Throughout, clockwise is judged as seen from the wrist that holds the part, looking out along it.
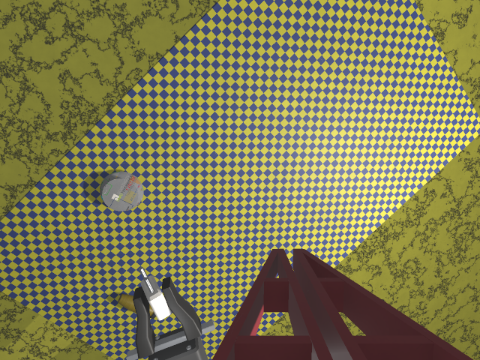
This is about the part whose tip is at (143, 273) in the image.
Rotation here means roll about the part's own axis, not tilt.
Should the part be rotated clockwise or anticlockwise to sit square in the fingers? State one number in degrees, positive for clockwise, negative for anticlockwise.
-15.2

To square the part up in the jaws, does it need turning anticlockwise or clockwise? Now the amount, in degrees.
anticlockwise, 15.2°
